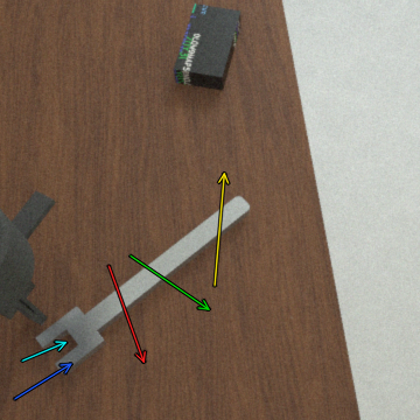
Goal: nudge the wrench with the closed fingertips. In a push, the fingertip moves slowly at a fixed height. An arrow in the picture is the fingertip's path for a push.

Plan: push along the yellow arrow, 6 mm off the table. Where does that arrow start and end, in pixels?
From (214, 285) to (224, 173)

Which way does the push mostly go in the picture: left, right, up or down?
up

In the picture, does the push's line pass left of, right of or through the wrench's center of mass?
Right of it

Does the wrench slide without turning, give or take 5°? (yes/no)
no
